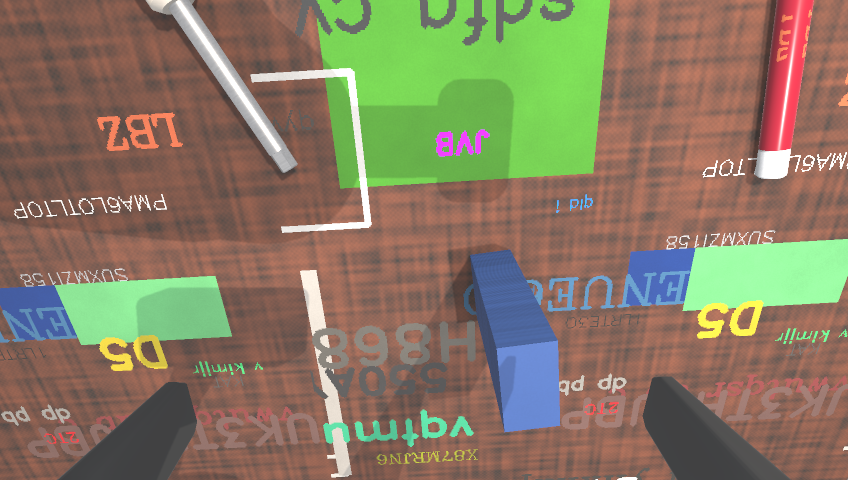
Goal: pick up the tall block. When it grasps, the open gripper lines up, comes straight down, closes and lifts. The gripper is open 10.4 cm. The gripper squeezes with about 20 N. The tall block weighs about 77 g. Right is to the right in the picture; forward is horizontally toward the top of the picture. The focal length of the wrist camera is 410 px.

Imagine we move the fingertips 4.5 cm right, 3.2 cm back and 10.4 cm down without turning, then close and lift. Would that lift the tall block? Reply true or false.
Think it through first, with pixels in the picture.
Open fingertips: (405, 296) and (615, 294)
Their height above the table: 3.8 cm
Way in: clear.
The fingers overlap it by 4.9 cm from their tips.
Width at the pads: 2.3 cm
Once gripped, the pads press on it head-on.
Weight: about 77 g
Center of mass: (507, 326), 1.6 cm horizontally from the middle of where it's gripped
The pads can hold that.
Answer: true
